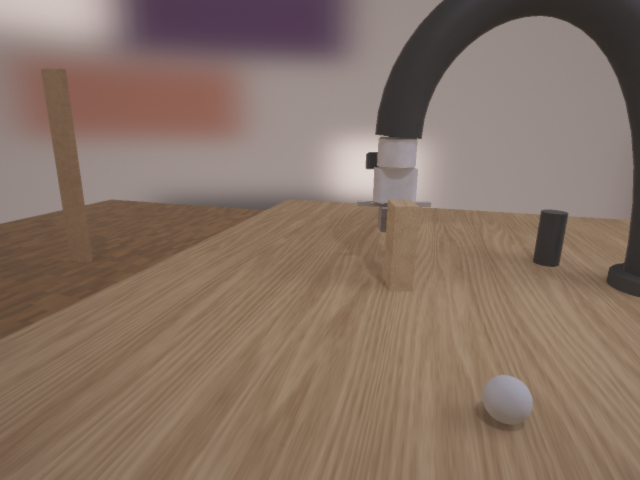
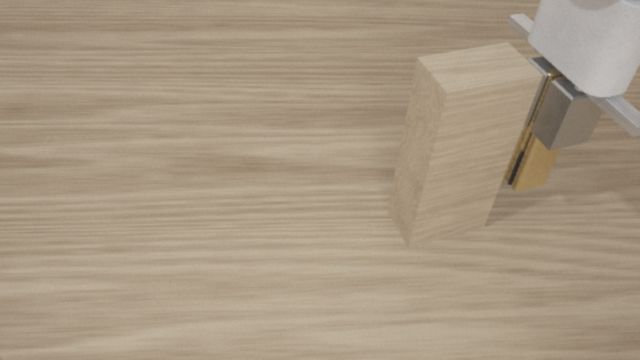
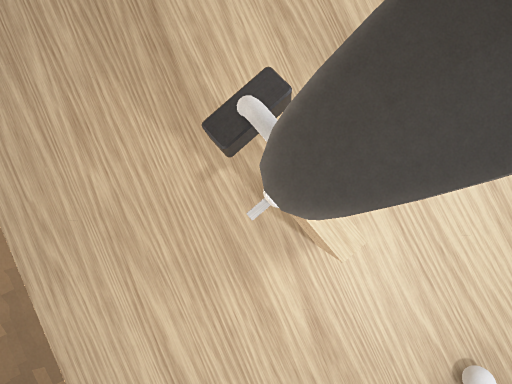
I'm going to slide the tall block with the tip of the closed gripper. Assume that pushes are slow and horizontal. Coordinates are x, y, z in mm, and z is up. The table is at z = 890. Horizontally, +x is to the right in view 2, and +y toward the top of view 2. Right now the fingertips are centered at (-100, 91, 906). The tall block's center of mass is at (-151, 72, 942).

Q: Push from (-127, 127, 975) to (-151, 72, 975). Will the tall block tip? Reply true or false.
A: true
